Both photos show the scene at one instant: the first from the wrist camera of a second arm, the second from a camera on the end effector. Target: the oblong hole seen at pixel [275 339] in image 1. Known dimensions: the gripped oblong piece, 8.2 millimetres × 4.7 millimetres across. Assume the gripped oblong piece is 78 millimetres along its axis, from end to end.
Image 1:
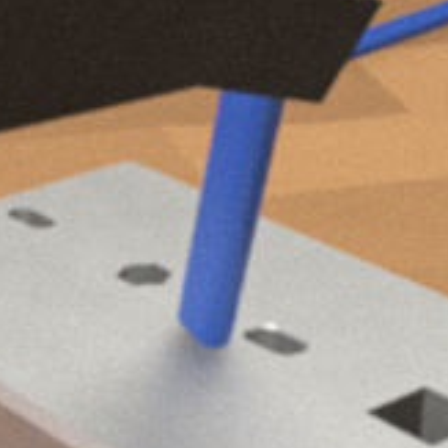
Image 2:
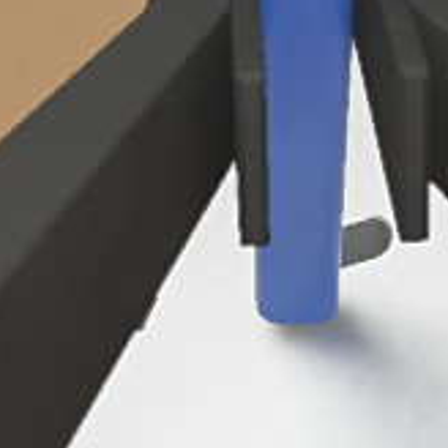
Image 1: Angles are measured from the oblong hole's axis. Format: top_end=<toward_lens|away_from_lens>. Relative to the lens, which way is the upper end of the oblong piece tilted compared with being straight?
top_end=toward_lens
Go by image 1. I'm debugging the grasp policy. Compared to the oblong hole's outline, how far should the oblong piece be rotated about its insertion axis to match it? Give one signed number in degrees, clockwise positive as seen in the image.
-5°
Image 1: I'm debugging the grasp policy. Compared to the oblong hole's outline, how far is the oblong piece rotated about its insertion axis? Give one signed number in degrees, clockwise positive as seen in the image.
5°
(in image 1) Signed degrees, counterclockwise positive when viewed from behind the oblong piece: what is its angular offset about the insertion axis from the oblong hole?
-5
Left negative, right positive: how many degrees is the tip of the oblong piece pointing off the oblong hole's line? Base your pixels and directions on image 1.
-8°
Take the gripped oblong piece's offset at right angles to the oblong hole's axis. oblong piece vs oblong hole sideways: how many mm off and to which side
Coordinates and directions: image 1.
8.7 mm, left
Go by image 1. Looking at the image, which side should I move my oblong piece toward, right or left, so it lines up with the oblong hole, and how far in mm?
Right, 8.7 mm
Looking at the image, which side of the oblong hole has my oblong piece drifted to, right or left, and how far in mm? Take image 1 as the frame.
Left, 8.7 mm
